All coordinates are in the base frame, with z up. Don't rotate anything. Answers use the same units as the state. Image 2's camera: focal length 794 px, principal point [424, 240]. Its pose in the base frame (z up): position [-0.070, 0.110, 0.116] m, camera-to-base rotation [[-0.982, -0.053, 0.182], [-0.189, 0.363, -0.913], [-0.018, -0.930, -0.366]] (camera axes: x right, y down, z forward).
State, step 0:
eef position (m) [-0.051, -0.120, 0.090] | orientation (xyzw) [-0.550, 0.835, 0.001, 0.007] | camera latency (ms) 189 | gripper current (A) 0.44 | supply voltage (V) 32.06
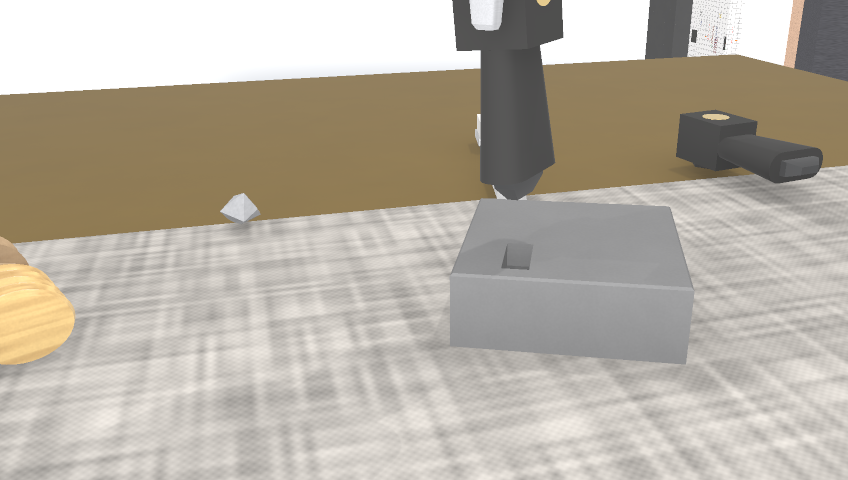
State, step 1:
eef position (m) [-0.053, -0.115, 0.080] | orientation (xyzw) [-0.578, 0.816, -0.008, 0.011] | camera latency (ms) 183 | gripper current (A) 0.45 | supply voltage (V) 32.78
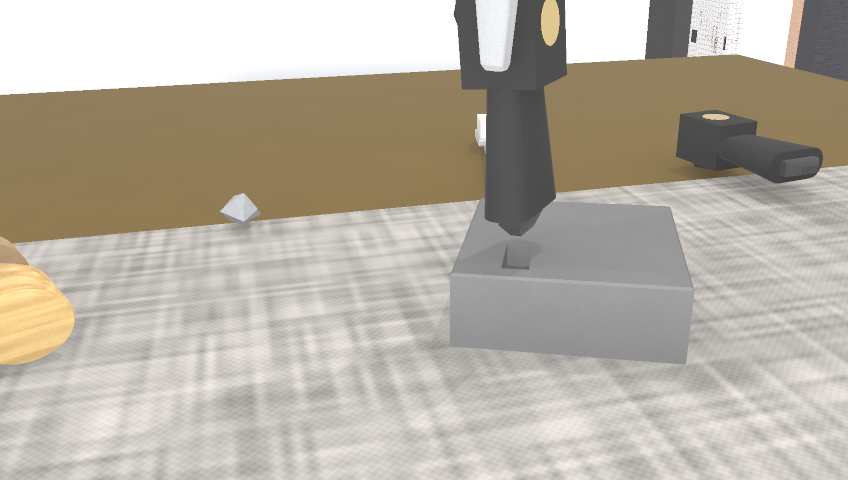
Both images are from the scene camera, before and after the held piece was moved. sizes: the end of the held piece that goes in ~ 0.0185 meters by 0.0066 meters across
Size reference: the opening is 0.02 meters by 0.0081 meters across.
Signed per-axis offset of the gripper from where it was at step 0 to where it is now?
[-0.002, 0.005, -0.010]
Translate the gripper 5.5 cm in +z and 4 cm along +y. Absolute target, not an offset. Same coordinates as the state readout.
[-0.053, -0.075, 0.135]
